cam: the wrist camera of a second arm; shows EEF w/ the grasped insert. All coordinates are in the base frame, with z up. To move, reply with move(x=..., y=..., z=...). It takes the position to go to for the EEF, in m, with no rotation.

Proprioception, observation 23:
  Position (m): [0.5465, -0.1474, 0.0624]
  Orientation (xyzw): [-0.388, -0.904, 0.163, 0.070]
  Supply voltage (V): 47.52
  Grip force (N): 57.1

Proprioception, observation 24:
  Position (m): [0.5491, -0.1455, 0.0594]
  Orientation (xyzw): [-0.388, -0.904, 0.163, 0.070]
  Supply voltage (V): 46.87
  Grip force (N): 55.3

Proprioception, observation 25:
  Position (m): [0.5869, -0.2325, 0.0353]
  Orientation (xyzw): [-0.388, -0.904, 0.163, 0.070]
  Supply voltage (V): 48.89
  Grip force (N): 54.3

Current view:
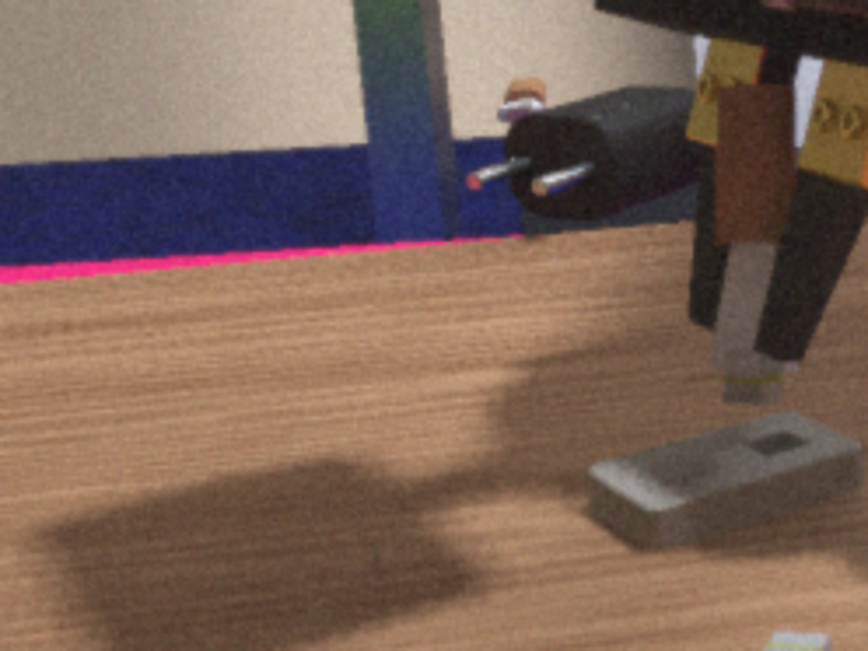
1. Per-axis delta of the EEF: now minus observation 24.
[0.0378, -0.0870, -0.0241]
